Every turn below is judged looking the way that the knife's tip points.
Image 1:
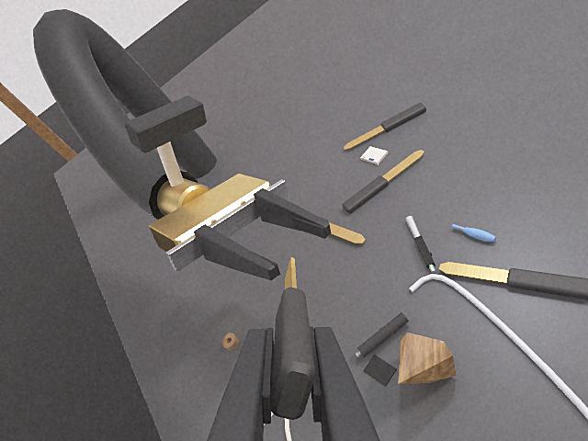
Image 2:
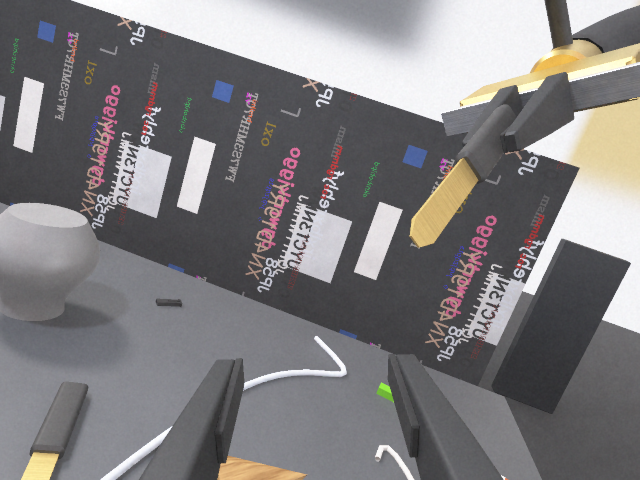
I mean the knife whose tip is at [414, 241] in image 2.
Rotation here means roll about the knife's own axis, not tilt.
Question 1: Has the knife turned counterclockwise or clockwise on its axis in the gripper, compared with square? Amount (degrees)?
17° clockwise
